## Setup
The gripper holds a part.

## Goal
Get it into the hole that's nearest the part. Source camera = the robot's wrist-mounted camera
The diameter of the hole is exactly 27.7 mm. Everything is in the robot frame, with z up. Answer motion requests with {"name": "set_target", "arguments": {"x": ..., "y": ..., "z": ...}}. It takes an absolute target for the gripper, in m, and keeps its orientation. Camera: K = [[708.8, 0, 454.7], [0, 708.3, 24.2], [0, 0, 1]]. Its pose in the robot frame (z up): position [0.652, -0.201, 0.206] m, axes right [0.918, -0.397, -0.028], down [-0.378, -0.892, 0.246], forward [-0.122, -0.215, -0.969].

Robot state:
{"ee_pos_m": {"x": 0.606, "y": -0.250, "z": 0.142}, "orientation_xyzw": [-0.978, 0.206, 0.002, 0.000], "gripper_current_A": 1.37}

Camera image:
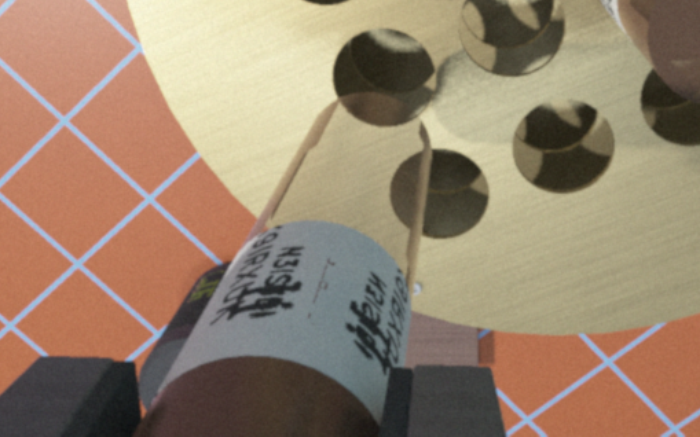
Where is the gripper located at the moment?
{"x": 0.606, "y": -0.250, "z": 0.142}
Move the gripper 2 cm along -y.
{"name": "set_target", "arguments": {"x": 0.606, "y": -0.270, "z": 0.142}}
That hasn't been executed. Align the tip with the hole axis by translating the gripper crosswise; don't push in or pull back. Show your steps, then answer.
Now at {"x": 0.606, "y": -0.250, "z": 0.142}
Move by {"x": 0.001, "y": 0.004, "z": 0.000}
x: 0.606 + 0.001 = 0.607
y: -0.250 + 0.004 = -0.246
z: 0.142 + 0.000 = 0.142
Answer: {"name": "set_target", "arguments": {"x": 0.607, "y": -0.246, "z": 0.142}}
